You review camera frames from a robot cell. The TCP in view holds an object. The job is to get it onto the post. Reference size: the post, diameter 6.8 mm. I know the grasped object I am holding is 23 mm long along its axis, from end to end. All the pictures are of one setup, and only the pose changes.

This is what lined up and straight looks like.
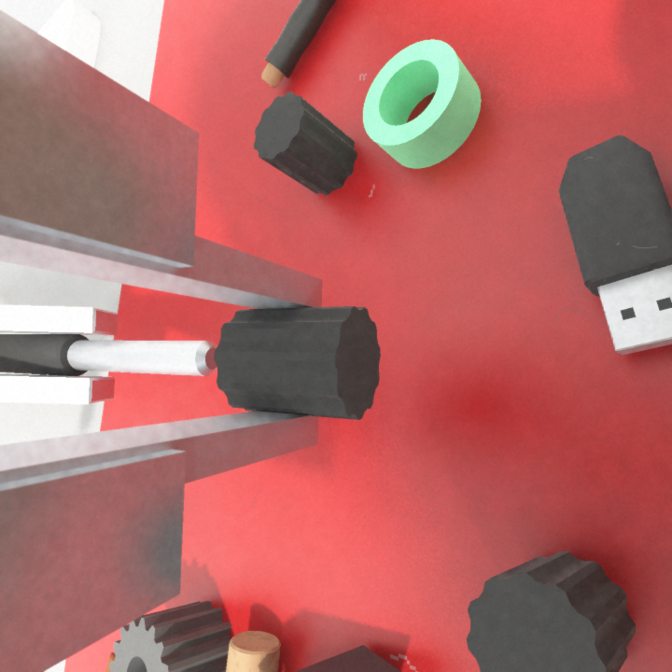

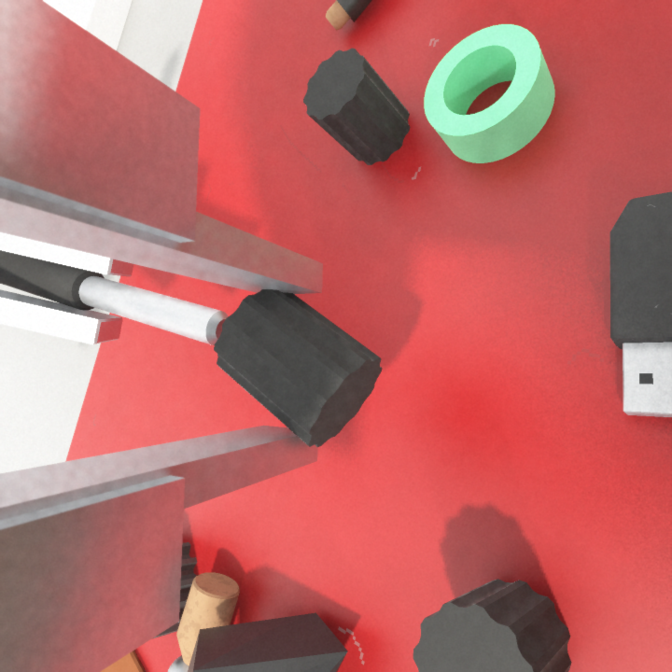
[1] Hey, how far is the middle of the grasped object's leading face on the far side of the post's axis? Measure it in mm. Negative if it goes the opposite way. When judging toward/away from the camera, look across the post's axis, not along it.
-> -0.4
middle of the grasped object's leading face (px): x=254, y=328
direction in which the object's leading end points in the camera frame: [-0.74, -0.56, 0.37]

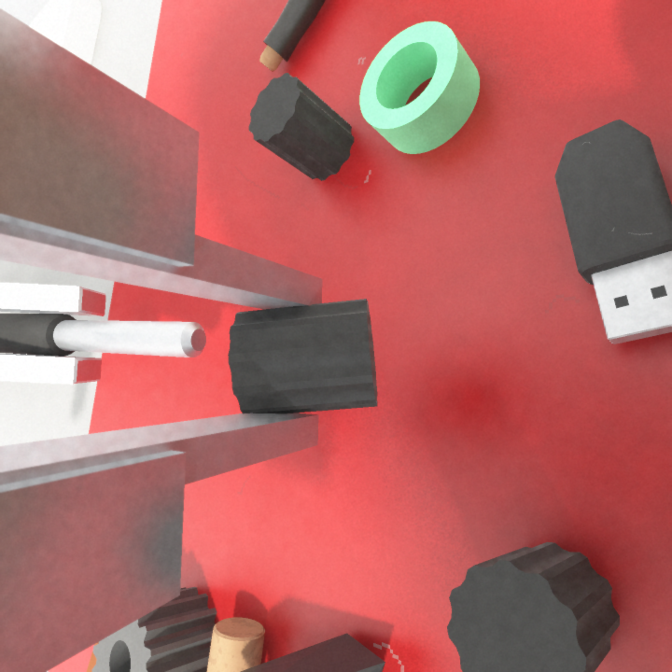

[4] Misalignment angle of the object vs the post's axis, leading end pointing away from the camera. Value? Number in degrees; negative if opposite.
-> -19
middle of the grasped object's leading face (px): x=245, y=363
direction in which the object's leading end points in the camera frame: [-0.99, 0.10, 0.11]

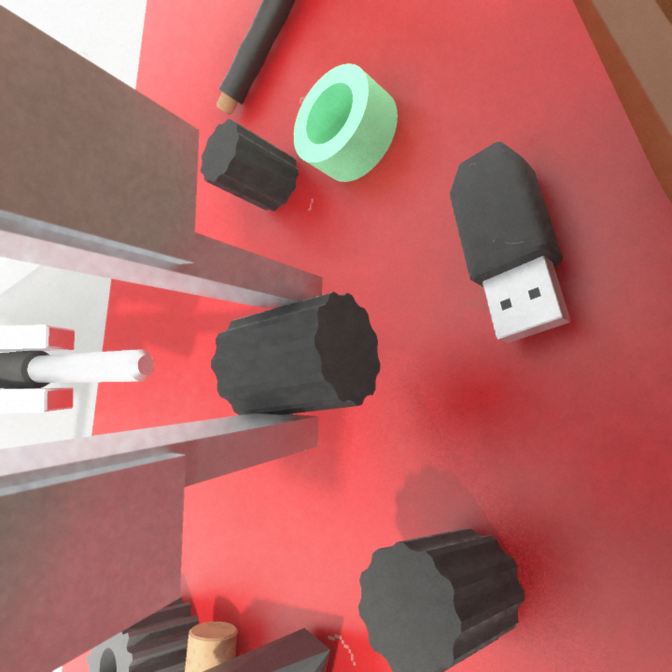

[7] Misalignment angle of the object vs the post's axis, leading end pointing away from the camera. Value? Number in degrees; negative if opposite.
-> 6

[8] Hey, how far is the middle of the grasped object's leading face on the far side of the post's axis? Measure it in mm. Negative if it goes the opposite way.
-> 0.8
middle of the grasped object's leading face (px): x=250, y=367
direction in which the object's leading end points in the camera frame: [-0.81, 0.18, 0.56]

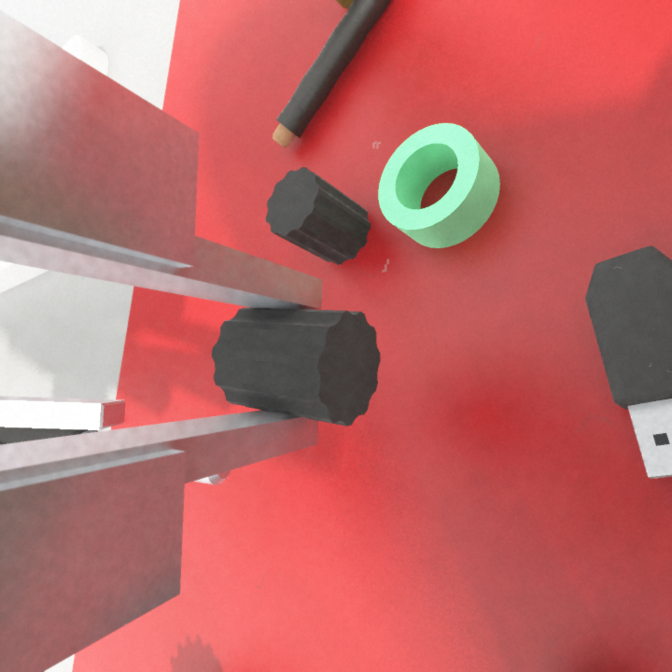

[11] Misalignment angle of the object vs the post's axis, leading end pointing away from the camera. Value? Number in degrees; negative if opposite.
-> 7
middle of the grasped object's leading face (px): x=249, y=356
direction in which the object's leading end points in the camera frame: [-0.82, -0.05, 0.56]

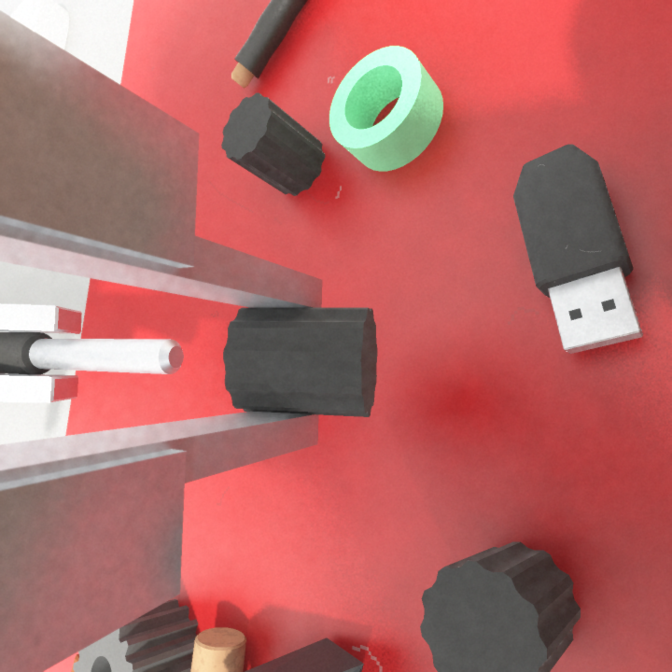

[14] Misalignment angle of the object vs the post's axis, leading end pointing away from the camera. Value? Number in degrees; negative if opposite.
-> -11

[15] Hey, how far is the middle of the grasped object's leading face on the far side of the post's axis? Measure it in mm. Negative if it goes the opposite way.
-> -0.1
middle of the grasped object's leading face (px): x=245, y=359
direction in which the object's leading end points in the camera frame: [-0.98, -0.01, 0.22]

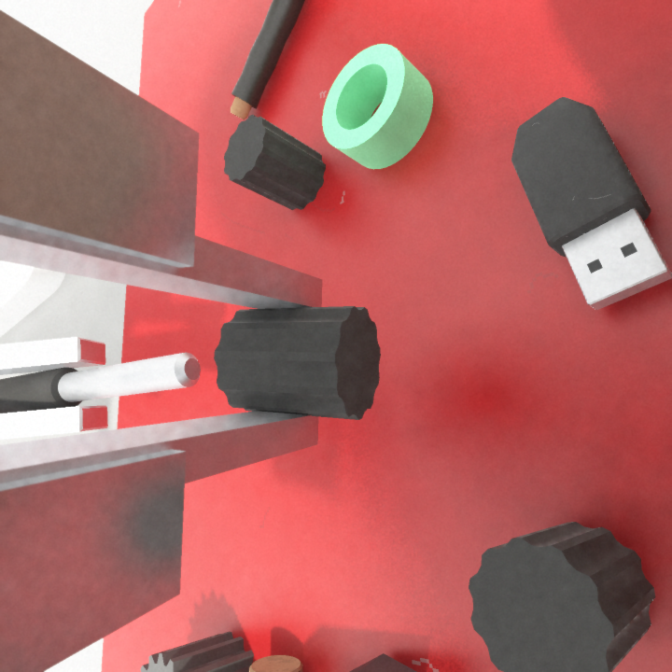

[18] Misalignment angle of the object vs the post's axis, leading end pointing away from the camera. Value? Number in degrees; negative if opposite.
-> -2

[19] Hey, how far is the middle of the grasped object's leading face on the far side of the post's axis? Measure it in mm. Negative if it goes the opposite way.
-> 1.7
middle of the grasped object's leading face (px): x=247, y=359
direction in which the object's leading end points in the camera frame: [-0.90, 0.00, 0.44]

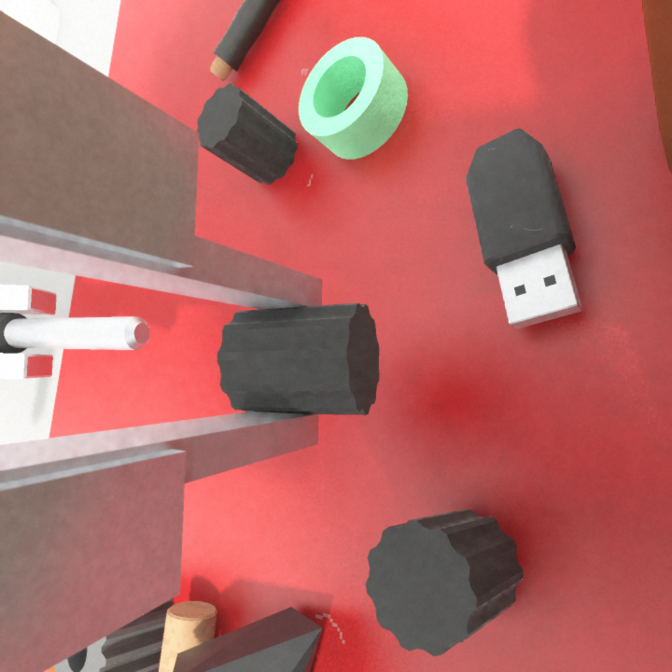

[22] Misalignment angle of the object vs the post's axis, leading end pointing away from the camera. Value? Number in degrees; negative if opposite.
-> -3

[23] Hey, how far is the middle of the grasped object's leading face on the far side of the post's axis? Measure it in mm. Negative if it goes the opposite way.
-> 0.7
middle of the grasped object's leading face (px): x=246, y=361
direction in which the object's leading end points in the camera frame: [-0.94, 0.04, 0.35]
